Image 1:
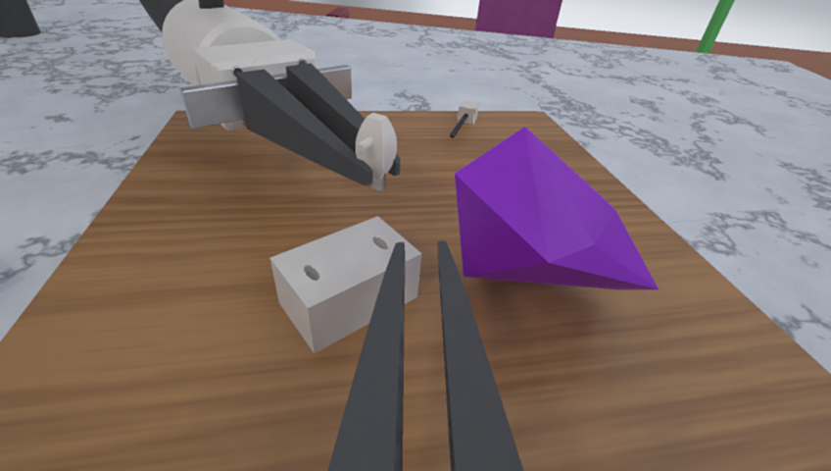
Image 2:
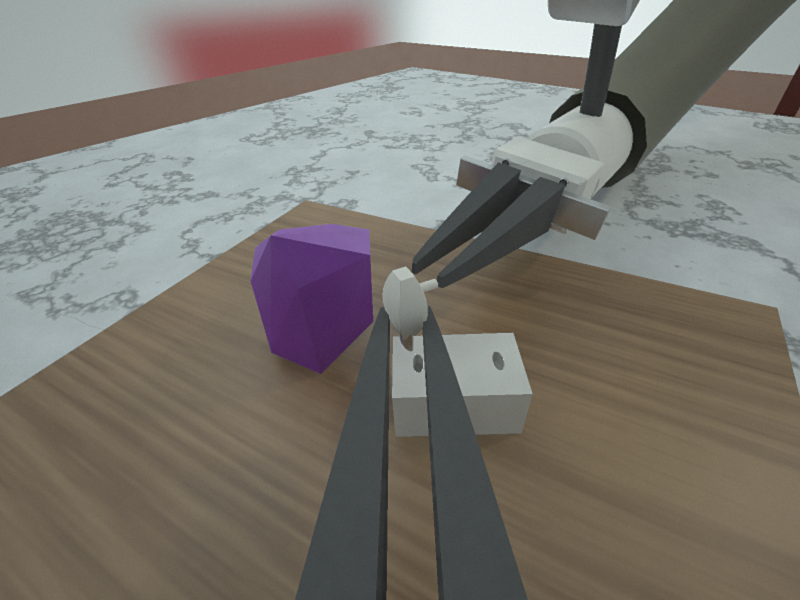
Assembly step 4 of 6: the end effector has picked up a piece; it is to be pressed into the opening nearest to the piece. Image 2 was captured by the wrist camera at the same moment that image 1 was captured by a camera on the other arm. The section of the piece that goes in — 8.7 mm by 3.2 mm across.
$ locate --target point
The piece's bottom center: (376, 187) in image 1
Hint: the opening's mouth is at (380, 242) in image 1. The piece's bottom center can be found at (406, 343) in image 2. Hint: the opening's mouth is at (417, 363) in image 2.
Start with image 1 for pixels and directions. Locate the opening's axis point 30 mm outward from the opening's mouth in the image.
(381, 179)
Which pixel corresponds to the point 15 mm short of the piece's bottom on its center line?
(376, 153)
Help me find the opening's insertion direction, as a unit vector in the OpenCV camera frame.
[-0.07, 0.79, 0.62]
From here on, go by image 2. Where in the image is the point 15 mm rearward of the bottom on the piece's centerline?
(405, 310)
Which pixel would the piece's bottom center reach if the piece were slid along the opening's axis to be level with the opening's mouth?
(408, 382)
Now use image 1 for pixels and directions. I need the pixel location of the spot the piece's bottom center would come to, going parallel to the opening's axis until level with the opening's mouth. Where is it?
(375, 228)
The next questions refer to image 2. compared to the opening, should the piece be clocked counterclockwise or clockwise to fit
clockwise
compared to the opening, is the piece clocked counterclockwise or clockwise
counterclockwise
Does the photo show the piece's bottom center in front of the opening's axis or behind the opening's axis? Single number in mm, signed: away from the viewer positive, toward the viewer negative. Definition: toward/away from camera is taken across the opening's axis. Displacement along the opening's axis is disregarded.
-9.2
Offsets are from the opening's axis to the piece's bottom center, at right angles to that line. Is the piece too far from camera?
No
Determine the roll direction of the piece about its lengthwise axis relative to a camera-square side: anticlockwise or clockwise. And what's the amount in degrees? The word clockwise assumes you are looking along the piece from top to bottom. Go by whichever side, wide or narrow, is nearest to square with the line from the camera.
24.0° anticlockwise
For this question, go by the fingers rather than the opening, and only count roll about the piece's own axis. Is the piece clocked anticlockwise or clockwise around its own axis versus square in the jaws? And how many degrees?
25.1° anticlockwise
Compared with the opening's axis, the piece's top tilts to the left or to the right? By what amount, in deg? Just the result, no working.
0.0°
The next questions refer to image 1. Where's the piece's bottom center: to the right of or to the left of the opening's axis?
left
